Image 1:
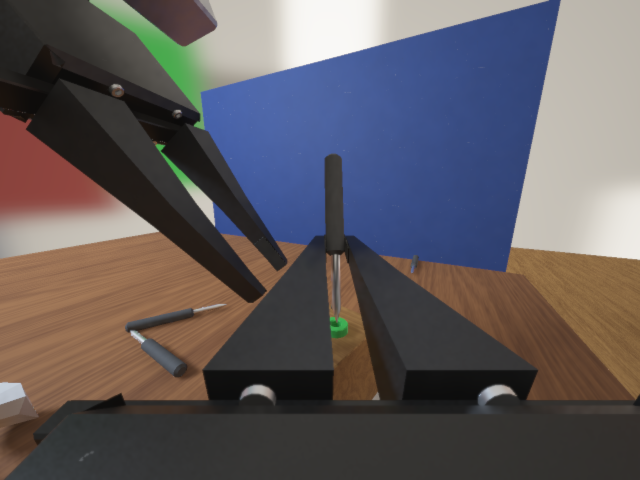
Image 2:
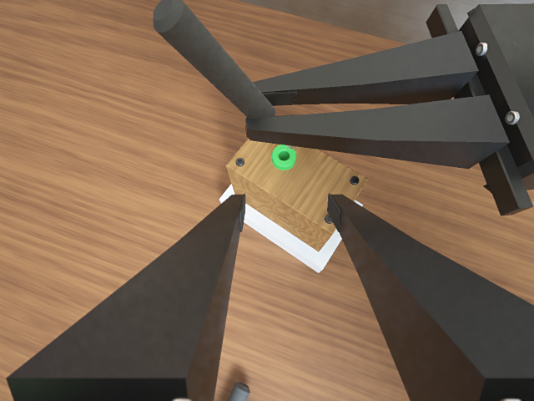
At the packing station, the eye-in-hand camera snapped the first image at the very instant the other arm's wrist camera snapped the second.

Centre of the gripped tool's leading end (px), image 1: [336, 322]
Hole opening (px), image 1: [335, 323]
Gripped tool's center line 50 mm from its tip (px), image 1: [334, 227]
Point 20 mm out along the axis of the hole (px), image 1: [336, 288]
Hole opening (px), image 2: [284, 155]
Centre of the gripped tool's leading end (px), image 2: [296, 149]
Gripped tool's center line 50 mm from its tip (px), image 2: [247, 98]
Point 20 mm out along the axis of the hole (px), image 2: [285, 134]
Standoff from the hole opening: 4.5 mm
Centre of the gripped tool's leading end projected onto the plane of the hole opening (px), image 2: [295, 153]
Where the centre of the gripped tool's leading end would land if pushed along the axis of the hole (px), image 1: [336, 330]
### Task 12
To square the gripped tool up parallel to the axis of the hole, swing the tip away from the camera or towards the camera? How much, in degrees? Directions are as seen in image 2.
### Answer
Towards, 8°
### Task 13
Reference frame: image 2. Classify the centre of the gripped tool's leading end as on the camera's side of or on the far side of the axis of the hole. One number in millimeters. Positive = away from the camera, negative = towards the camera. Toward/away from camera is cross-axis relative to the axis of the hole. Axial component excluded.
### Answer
1.5
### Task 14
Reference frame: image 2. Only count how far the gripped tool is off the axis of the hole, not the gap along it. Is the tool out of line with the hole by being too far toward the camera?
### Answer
No
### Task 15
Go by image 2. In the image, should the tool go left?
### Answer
Yes
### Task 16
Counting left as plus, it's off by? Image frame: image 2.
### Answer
-5.9 mm
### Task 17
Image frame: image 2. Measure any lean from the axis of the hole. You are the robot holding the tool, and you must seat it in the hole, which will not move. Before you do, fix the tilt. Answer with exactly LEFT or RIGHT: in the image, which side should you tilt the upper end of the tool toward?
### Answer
RIGHT
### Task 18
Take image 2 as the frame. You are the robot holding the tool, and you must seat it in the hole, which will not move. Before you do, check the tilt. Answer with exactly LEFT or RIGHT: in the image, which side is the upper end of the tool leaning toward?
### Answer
LEFT
